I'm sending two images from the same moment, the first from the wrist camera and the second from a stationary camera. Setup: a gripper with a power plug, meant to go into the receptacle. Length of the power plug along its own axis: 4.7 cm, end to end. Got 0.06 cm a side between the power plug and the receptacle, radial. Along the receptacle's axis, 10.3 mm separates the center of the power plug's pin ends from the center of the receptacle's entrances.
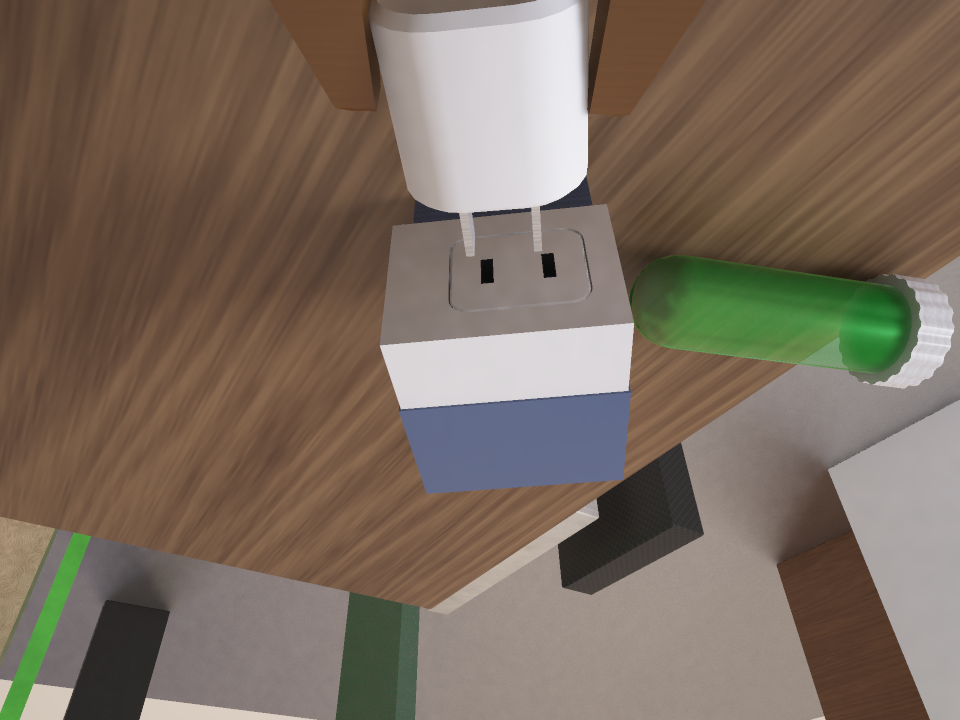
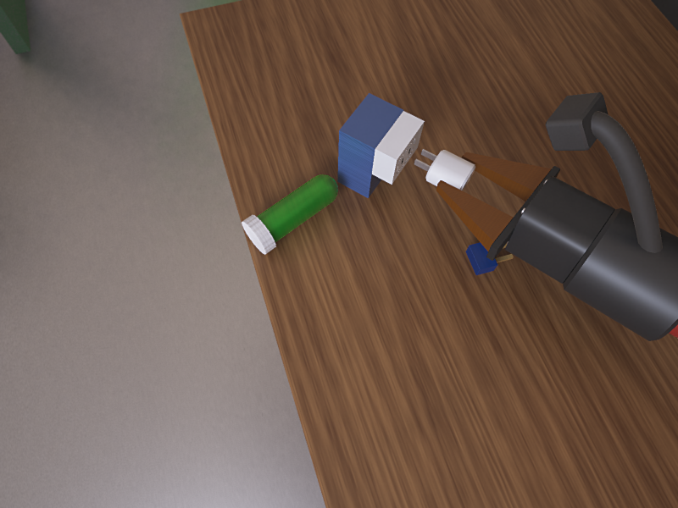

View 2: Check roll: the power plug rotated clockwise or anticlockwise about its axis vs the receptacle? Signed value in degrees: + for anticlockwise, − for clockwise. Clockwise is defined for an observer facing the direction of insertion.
-2

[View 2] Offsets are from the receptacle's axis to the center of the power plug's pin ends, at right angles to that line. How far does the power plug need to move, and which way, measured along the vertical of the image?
4.4 mm toward the bottom

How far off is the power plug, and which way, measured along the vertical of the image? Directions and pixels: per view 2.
4.4 mm toward the top

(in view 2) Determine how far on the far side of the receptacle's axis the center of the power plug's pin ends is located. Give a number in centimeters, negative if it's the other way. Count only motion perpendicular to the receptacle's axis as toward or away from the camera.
-0.25

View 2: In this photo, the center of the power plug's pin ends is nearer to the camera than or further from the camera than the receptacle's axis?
Nearer

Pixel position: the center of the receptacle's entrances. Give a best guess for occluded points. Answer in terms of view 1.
[517, 268]

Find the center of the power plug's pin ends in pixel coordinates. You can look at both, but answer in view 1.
[504, 244]

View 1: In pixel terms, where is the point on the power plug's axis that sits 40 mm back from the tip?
[480, 30]

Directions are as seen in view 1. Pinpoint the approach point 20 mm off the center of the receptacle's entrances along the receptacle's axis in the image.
[510, 186]

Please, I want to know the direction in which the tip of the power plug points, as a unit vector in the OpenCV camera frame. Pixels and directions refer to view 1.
[0.11, 0.65, 0.75]

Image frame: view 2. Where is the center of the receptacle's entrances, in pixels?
[405, 156]

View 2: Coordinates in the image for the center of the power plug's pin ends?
[418, 156]

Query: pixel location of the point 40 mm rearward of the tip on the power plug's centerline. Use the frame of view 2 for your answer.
[460, 177]

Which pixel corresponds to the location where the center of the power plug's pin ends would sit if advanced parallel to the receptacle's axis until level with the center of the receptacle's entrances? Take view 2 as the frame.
[407, 151]

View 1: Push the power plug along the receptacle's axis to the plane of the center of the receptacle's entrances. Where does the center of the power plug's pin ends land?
[508, 284]

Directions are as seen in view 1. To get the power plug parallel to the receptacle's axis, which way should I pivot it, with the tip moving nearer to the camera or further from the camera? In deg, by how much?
0°
